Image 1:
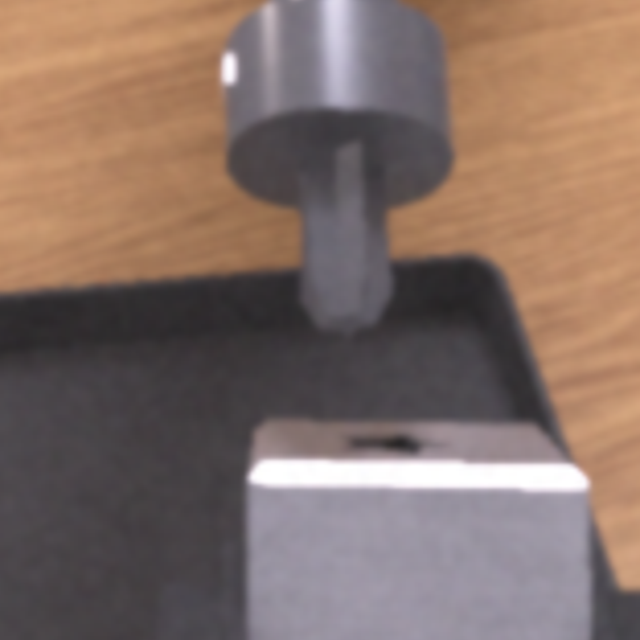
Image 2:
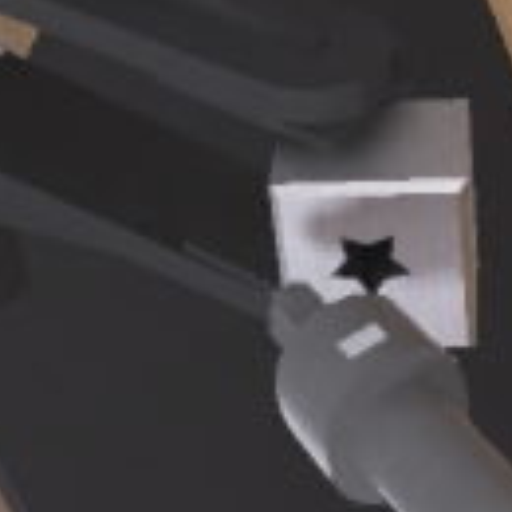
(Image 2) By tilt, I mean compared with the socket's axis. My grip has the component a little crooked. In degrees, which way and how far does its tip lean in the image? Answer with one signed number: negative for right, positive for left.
32.1°
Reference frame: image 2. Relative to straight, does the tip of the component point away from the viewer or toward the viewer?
away
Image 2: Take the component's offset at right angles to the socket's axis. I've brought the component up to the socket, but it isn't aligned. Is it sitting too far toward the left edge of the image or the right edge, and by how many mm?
The left edge, 8 mm
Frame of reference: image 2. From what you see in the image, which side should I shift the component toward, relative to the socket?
The right
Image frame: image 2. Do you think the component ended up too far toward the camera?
Yes
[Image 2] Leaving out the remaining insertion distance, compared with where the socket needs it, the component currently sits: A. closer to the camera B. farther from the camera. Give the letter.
A
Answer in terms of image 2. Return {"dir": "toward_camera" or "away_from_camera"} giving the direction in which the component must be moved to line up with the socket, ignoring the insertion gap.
{"dir": "away_from_camera"}
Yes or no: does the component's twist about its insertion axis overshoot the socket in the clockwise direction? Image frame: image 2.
No
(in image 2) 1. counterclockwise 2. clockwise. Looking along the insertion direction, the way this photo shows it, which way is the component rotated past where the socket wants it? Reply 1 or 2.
1
